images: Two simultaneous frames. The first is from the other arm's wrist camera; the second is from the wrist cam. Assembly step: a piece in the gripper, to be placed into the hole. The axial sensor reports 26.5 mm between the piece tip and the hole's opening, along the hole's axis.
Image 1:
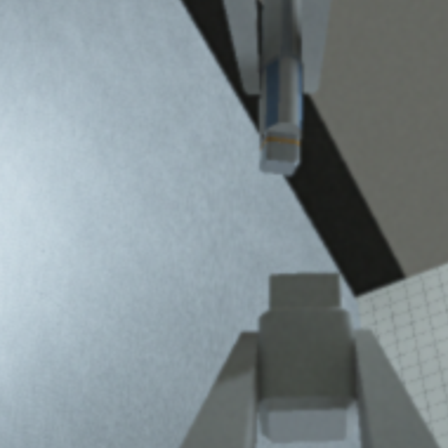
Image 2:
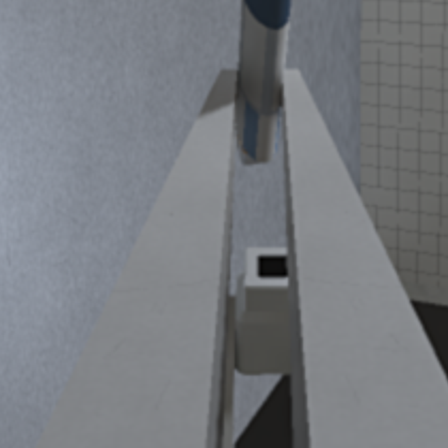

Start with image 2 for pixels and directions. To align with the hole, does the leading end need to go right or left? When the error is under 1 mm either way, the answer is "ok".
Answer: Right
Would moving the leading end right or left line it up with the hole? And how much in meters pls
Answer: Right, 0.0042 m
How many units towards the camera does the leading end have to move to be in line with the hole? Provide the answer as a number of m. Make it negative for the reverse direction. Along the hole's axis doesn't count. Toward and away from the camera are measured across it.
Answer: 0.0017
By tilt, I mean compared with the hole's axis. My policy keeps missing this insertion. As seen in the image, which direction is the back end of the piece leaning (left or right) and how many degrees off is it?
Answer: Right, 2 degrees
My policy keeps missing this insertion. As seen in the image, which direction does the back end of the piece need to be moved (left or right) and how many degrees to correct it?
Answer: Left, 2 degrees
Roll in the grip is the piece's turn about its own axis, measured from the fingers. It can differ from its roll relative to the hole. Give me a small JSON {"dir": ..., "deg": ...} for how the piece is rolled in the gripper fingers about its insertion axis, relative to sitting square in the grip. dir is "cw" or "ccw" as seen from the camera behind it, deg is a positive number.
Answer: {"dir": "ccw", "deg": 15}
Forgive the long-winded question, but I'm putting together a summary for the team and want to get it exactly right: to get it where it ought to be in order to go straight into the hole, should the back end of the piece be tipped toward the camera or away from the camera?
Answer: Away
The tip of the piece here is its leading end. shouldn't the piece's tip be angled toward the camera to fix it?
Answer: yes
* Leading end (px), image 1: [279, 167]
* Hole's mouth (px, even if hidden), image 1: [305, 290]
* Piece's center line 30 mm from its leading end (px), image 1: [282, 19]
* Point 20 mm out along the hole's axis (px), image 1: [303, 191]
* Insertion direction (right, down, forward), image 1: [0.06, 0.84, -0.54]
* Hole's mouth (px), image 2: [273, 266]
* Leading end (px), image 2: [254, 151]
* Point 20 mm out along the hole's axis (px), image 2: [276, 186]
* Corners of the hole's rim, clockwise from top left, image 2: [256, 254], [289, 254], [290, 278], [256, 278]
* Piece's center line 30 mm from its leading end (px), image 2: [263, 35]
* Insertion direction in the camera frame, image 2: [-0.06, 0.87, 0.49]
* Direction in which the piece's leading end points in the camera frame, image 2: [-0.10, 0.73, 0.68]
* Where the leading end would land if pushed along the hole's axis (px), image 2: [252, 259]
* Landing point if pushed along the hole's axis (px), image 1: [279, 296]
